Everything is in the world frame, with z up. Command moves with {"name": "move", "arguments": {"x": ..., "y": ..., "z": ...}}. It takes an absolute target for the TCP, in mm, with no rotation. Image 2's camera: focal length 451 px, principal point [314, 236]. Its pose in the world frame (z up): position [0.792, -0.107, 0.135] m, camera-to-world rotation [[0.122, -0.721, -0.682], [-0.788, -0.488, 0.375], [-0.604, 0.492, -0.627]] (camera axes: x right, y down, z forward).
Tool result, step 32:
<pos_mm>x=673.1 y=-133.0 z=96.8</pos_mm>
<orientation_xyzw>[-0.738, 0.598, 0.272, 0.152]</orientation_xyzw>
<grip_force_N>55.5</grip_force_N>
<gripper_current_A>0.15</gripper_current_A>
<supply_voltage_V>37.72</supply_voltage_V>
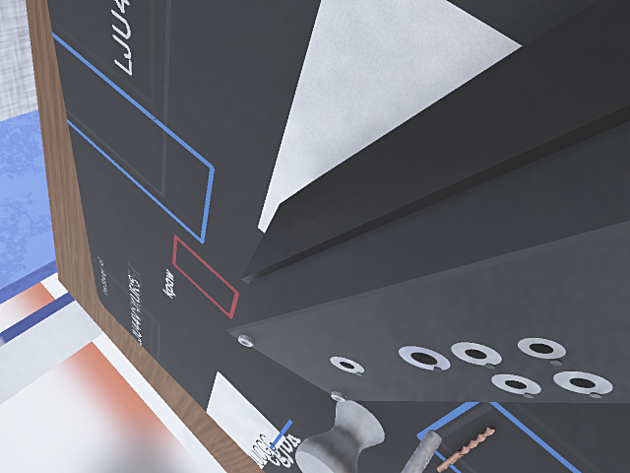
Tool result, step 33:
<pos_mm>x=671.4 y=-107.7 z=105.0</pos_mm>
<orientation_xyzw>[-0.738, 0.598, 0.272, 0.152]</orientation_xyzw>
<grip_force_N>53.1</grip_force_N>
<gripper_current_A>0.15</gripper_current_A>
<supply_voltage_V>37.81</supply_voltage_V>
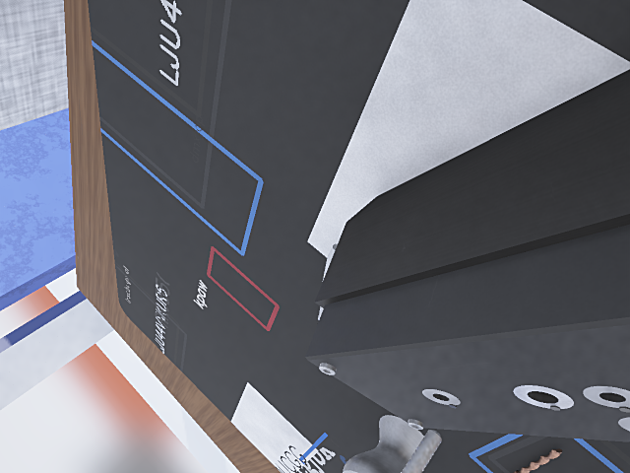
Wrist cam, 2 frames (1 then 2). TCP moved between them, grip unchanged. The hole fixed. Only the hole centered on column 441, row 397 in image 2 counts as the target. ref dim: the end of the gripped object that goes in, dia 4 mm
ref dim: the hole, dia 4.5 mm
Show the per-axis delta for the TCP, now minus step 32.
x=-1.7 y=25.3 z=8.2
